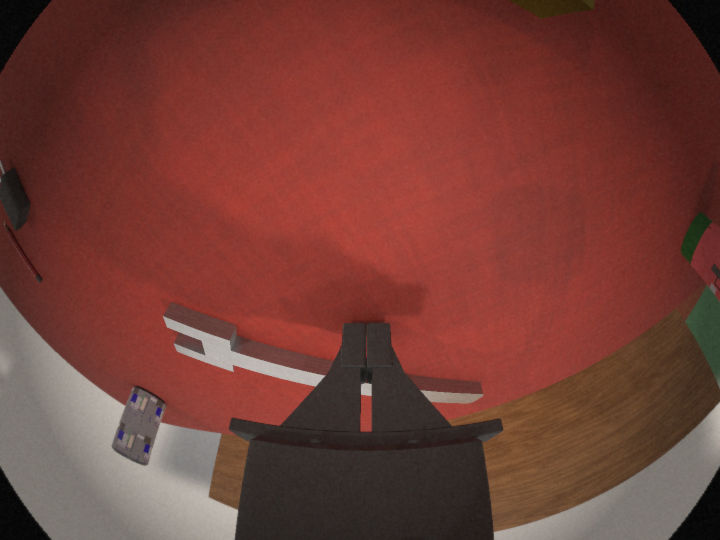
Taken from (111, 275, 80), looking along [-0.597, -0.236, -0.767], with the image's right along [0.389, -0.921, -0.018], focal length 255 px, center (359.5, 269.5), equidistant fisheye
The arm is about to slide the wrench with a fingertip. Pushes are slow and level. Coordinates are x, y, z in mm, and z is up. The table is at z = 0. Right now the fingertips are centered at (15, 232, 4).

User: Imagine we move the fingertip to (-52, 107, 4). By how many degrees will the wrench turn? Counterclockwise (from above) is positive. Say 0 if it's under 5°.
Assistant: -14

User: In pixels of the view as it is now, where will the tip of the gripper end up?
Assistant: (462, 401)

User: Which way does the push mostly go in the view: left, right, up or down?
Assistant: right

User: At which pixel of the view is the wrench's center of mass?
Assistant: (326, 374)

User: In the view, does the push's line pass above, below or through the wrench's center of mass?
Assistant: Above it
